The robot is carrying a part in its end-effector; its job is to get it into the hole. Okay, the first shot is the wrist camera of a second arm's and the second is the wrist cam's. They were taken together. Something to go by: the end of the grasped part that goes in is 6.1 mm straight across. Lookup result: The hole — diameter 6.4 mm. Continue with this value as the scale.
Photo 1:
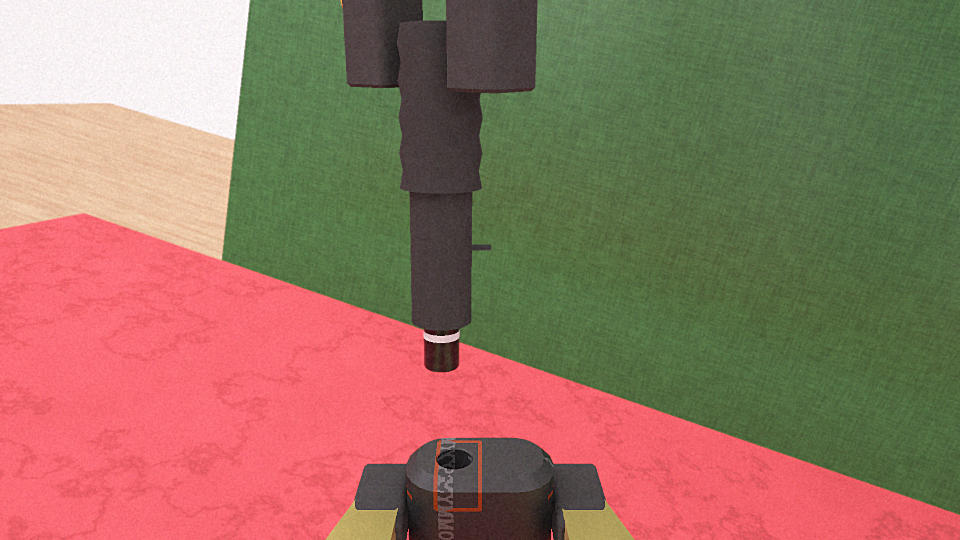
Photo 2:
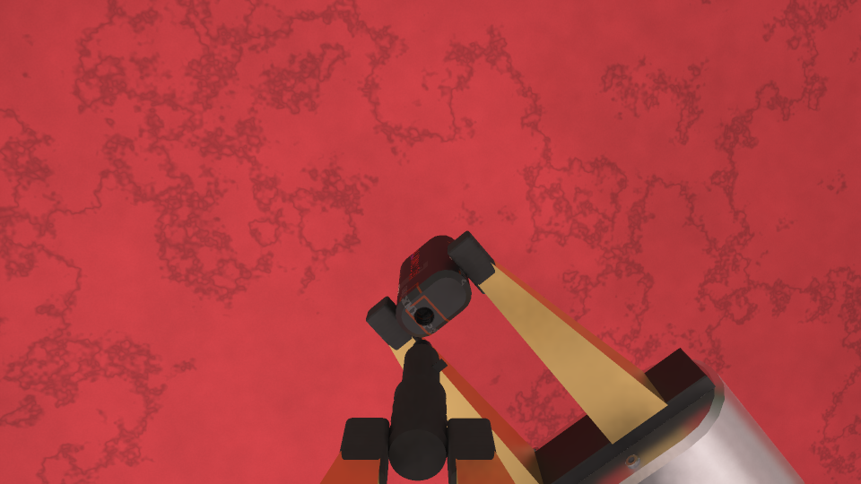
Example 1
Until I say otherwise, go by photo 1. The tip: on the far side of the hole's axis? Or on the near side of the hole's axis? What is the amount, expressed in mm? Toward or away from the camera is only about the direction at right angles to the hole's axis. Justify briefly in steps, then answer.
Photo 1: tip at [441, 365], hole at [454, 458]
Photo 2: tip at [422, 348], hole at [424, 316]
Let g be the gap along the axis, d the offset away from photo 1's camera, and s the offset to the right in photo 1
s ≈ -2.0 mm
In photo 1 it looks 15.4 mm out along the axis: 0.83 g + 0.55 d + 0.01 s = 15.4
In photo 2 it looks 9.5 mm out along the axis: 0.39 g - 0.68 d - 0.63 s = 9.5
Solving: g = 19.3 mm, d = -1.1 mm
So: 1.1 mm to the near side
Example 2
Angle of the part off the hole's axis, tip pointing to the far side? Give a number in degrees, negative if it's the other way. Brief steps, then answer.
If it were straight, the part would be seen about 64° from end-on
It's seen about 67° from end-on
Its rear end leans 67 - 64 = 3° to the far side, so its tip points to the near side
So: -3
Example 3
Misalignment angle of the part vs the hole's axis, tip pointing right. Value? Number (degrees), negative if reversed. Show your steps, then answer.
Tip at [441, 365]
50 mm back along its center line: [440, 61]
If it were straight, that would be at [435, 61]
The difference has a component of 4.6 px right
At about 6.64 px/mm, that's 4.6 / 6.64 = 0.7 mm
Its rear end leans asin(0.7 / 50) = 1° that way, so its tip points left
So: -1
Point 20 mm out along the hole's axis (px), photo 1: [453, 358]
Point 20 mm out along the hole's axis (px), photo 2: [424, 343]
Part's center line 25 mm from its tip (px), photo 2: [420, 387]
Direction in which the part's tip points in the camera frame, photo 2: [0.01, -0.23, 0.97]
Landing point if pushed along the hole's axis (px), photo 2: [422, 322]
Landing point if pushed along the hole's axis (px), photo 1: [443, 462]
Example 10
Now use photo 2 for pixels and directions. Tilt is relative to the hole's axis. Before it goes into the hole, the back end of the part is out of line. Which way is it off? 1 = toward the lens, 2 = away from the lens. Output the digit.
1
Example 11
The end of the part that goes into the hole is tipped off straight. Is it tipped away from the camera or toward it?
away
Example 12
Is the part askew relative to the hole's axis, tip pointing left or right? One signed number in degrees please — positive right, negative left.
1
